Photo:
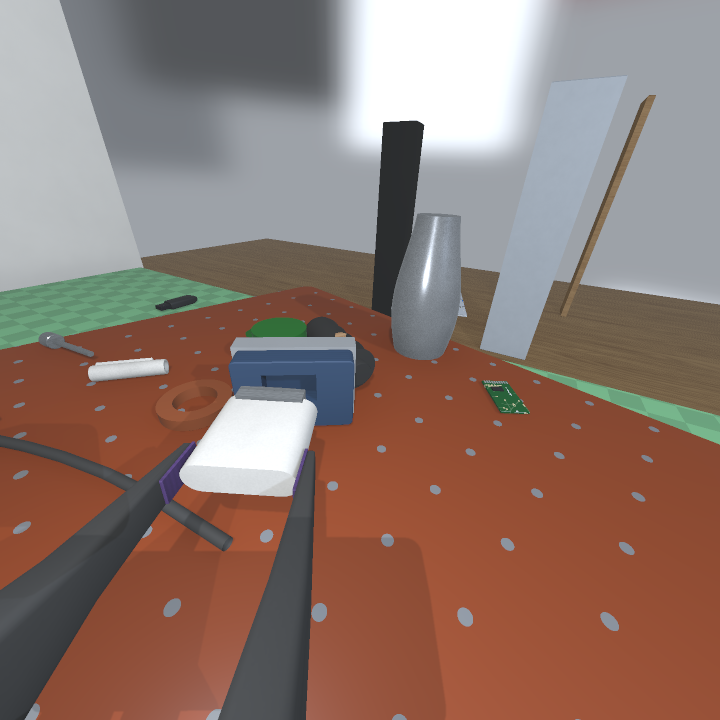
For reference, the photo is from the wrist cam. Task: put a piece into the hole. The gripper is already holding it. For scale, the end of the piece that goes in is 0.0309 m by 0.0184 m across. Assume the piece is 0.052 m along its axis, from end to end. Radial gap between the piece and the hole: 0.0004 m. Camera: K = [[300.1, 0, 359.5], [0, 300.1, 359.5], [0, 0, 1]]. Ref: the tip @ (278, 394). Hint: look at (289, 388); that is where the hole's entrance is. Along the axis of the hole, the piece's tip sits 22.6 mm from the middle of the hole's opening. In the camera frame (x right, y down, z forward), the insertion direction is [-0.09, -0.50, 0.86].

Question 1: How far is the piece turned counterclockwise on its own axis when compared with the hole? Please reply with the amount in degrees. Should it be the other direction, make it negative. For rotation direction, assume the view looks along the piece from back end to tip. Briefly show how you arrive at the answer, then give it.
Across its tip, its midline runs from (264, 393) to (293, 395)
Matched to the hole, that would run from (264, 393) to (293, 395)
So it's rolled about 0°
Answer: 0
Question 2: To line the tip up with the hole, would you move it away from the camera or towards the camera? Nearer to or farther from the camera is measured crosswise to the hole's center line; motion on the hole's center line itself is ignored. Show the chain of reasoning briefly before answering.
Tip at (278, 394), hole at (289, 388)
Gap along the axis ≈ 22.6 mm
Pushed straight in, it lands at (284, 371)
Its miss has a component of 16.1 px towards the camera
Scale that way ≈ 1.41 px/mm
Offset = 16.1 / 1.41 = 11.4 mm
Answer: Away
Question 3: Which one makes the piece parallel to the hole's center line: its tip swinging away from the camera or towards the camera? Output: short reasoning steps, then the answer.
Tip at (278, 394)
50 mm back along its center line: (241, 476)
If it were straight, that would be at (259, 475)
The difference has a component of 3.5 px away from the camera
At about 1.82 px/mm, that's 3.5 / 1.82 = 1.9 mm
Its back end leans asin(1.9 / 50) = 2° that way, so its tip points towards the camera
Answer: Away
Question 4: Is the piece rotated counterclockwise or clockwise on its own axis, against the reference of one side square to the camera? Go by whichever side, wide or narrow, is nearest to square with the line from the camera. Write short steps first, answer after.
Across its tip, its midline runs from (264, 393) to (293, 395)
Square to the camera, that would run from (264, 388) to (292, 400)
So it's rolled about 25° counterclockwise
Answer: Counterclockwise
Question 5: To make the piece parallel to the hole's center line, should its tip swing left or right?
Left
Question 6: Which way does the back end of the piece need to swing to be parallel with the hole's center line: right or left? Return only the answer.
Right
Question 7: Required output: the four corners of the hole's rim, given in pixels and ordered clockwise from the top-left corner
(260, 375), (316, 374), (317, 400), (264, 402)
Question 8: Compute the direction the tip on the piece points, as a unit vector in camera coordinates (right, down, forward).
[0.04, -0.50, 0.86]
